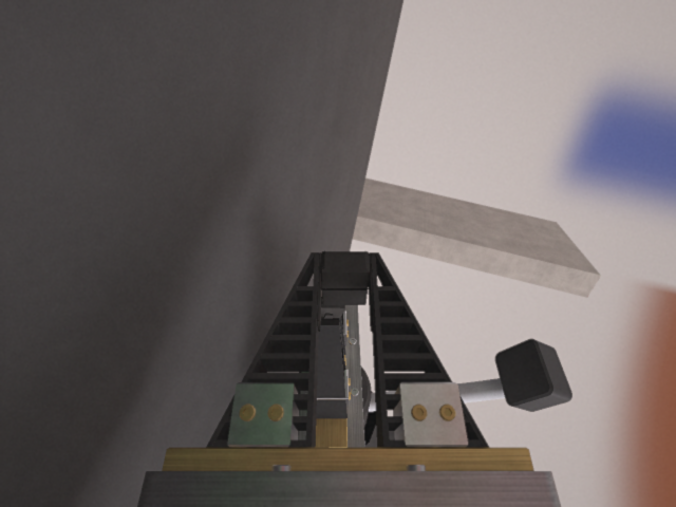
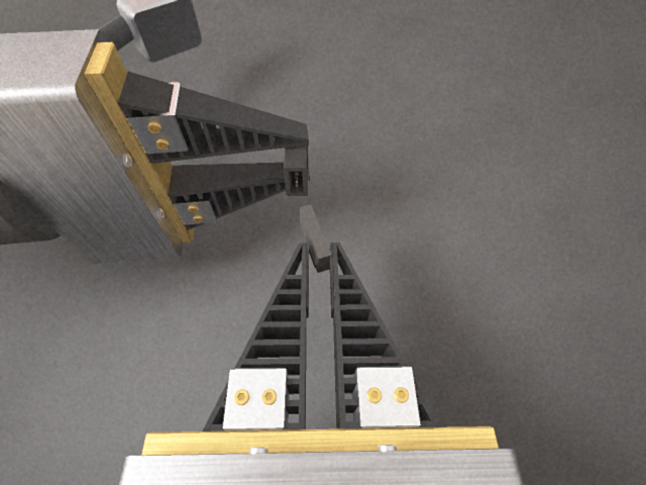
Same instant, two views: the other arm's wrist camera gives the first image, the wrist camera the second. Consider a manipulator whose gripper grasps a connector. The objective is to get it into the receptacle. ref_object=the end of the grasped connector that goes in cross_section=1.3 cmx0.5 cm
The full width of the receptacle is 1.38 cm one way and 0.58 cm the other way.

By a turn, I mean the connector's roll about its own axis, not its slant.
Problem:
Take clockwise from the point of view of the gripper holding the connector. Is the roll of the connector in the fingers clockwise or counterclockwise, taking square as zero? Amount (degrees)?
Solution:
clockwise, 1°

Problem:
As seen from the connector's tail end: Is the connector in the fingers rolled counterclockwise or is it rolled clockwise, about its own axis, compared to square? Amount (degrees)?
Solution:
clockwise, 1°
